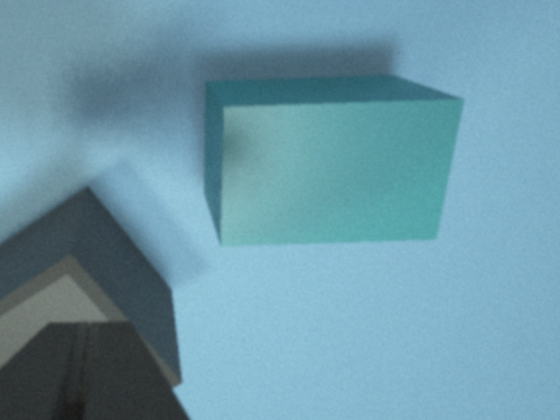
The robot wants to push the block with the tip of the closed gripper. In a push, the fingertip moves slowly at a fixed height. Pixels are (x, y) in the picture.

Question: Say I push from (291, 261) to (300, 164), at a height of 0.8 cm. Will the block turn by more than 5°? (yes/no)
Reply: no
